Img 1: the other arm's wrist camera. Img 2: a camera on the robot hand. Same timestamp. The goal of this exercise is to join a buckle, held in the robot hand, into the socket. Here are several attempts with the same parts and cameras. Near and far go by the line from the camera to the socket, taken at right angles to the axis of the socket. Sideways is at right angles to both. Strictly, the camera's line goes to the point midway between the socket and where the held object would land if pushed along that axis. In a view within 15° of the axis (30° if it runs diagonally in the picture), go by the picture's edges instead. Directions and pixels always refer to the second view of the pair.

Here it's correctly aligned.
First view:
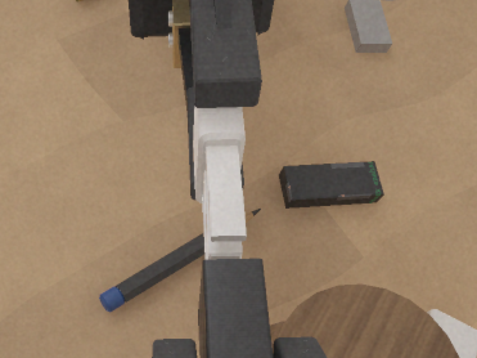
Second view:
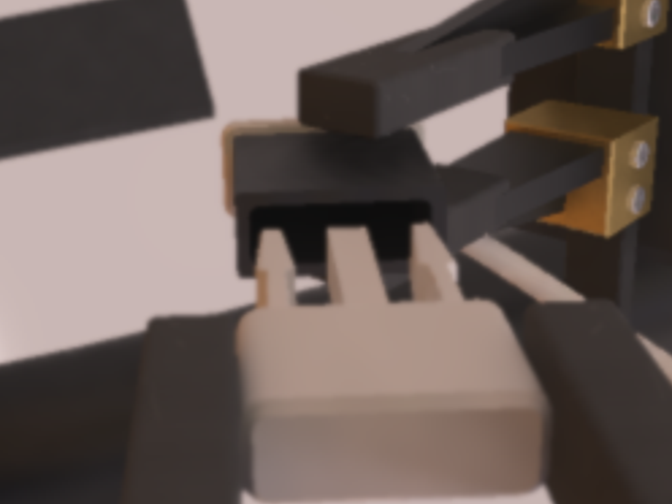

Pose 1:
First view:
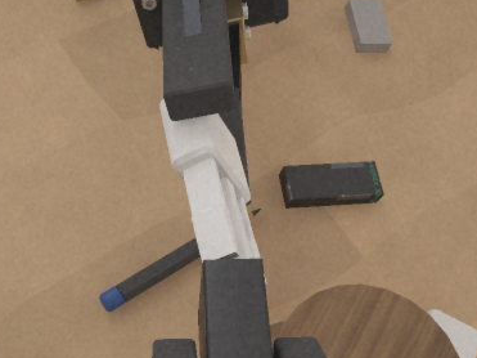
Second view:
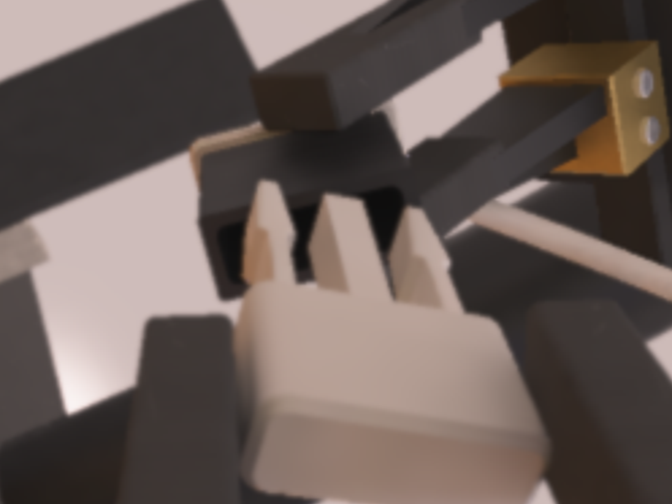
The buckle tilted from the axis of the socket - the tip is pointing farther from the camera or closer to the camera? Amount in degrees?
8 degrees closer

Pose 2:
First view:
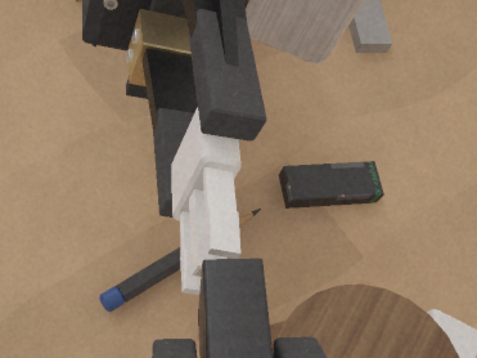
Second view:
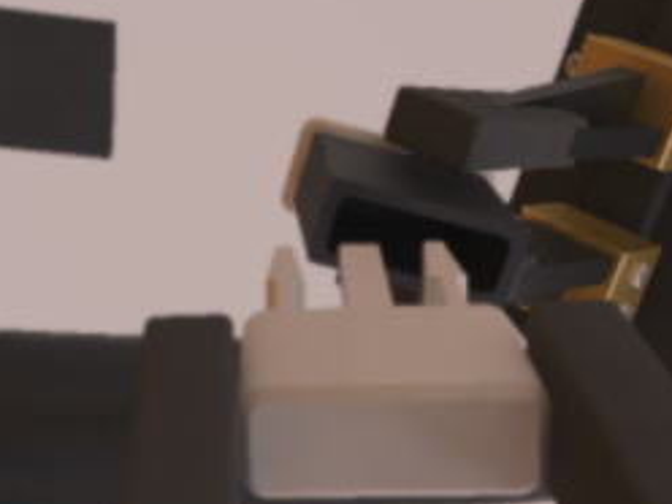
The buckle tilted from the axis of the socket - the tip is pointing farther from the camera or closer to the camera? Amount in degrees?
2 degrees farther

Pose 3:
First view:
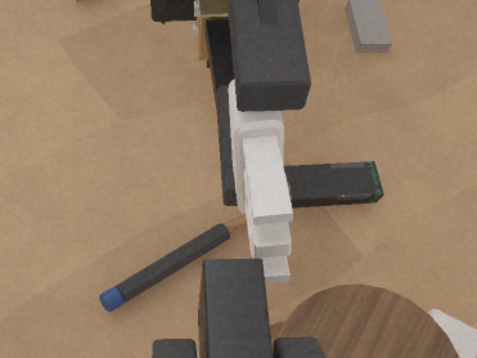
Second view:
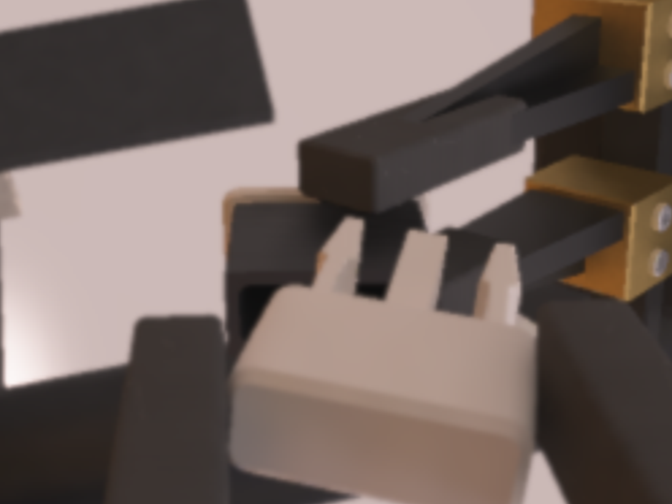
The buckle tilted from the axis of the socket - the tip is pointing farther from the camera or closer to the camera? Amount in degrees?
2 degrees farther

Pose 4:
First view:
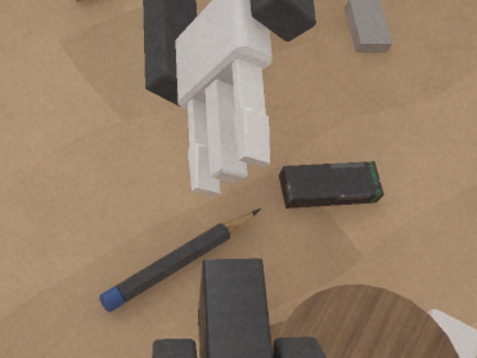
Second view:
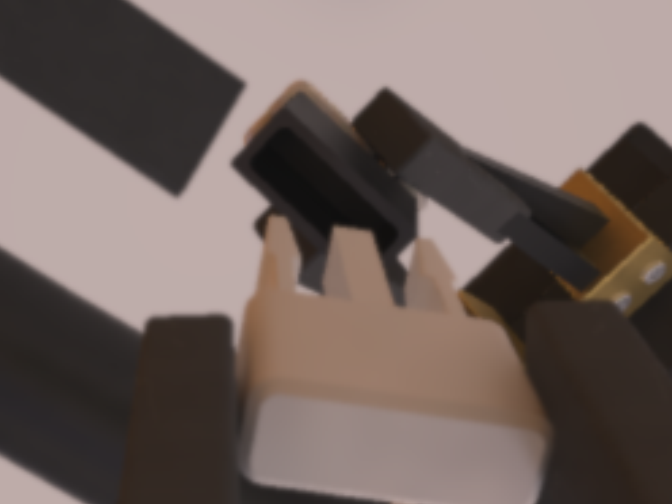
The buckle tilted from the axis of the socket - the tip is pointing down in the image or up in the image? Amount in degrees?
9 degrees up

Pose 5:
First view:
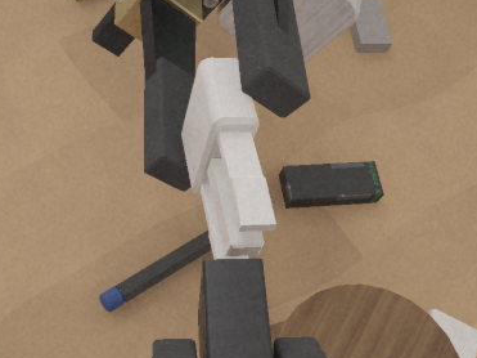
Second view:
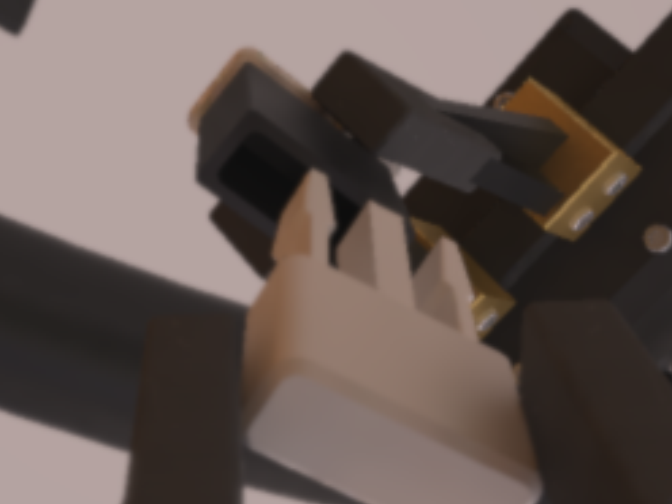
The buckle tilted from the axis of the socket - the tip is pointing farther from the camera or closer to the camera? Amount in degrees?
5 degrees closer
